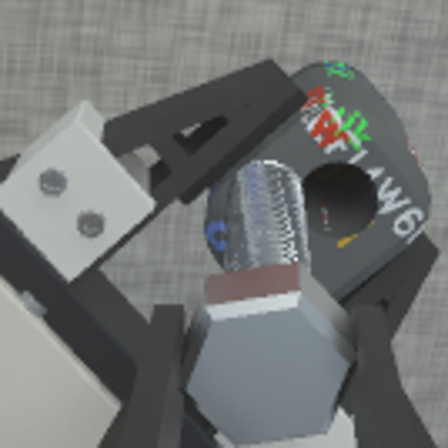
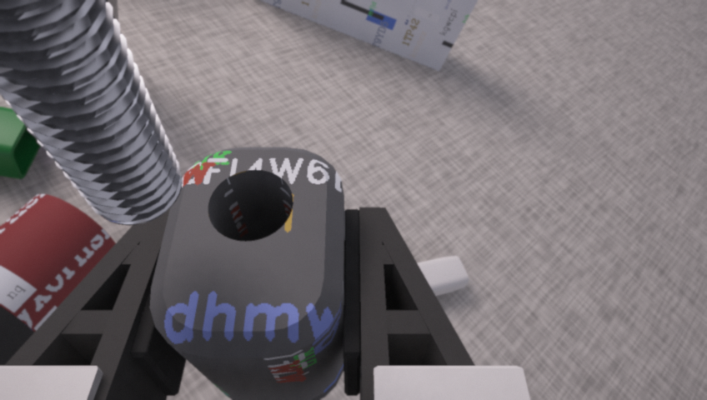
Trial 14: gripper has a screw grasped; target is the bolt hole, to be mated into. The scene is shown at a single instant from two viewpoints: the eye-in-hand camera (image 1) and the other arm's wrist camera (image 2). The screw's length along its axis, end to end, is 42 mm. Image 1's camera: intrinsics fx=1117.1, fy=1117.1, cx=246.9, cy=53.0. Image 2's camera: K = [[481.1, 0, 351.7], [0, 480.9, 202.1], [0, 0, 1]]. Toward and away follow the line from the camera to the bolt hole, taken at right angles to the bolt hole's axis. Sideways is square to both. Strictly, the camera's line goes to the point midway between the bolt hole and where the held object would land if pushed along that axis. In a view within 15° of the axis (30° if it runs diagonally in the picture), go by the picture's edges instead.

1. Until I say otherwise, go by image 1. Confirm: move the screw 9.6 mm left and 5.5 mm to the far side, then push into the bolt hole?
Not yet. That move goes the wrong way. Swing the screw's rear end 6° to the near side, pivoting on its leading end. Move the screw 9.6 mm right and 5.5 mm to the far side. Then guide it straight in.
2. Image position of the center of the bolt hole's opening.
(338, 200)
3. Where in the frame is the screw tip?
(265, 193)
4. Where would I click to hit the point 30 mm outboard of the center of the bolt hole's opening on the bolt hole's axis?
(353, 285)
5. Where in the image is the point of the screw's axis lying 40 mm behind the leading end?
(267, 363)
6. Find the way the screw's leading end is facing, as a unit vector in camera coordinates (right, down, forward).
[0.01, -0.29, 0.96]
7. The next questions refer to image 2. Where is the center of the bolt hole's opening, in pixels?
(250, 203)
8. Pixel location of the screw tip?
(137, 187)
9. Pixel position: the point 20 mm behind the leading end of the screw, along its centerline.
(54, 48)
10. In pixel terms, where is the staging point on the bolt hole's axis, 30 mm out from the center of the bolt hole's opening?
(186, 8)
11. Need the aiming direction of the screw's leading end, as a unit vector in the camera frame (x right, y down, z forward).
[-0.08, 0.49, 0.87]
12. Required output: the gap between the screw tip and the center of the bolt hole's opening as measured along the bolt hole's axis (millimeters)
10.9 mm
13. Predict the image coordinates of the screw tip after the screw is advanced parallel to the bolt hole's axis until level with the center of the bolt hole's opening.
(169, 234)
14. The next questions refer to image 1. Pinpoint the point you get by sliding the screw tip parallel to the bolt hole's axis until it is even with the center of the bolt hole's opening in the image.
(266, 169)
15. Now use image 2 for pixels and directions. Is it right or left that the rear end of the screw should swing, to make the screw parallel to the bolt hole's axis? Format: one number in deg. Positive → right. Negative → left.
-2
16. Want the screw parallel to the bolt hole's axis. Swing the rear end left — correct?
yes
